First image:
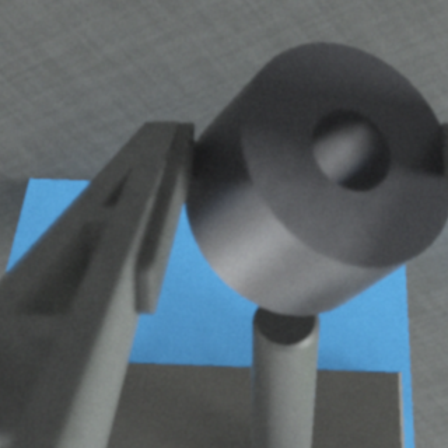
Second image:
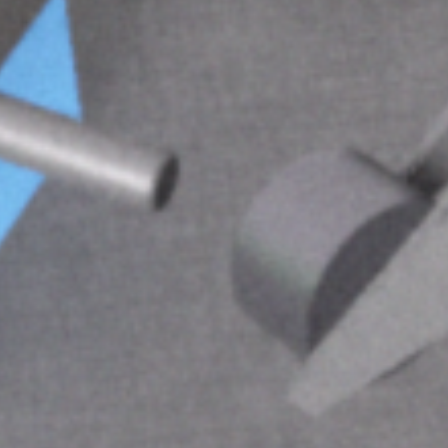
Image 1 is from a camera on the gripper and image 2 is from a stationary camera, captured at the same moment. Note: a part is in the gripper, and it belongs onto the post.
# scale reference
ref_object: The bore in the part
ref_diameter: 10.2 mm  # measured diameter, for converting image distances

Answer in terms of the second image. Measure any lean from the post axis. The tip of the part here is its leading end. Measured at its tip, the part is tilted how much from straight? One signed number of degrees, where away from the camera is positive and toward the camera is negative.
+26°
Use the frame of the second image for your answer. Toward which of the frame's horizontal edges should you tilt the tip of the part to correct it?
Toward the bottom edge
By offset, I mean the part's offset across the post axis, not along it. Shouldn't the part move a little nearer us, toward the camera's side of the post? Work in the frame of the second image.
Yes
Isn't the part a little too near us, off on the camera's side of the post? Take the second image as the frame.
No
